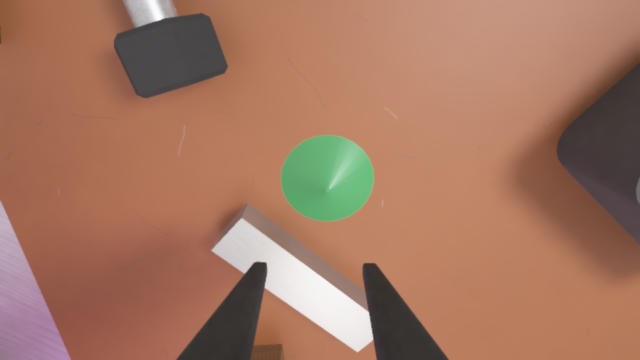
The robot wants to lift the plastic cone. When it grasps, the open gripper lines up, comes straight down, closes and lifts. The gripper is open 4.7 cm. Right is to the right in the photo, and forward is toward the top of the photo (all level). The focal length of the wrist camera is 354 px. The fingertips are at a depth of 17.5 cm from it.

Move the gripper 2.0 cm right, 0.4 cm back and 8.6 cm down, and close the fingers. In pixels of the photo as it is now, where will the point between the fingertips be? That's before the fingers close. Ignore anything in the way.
(343, 199)

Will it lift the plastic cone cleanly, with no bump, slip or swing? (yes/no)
no
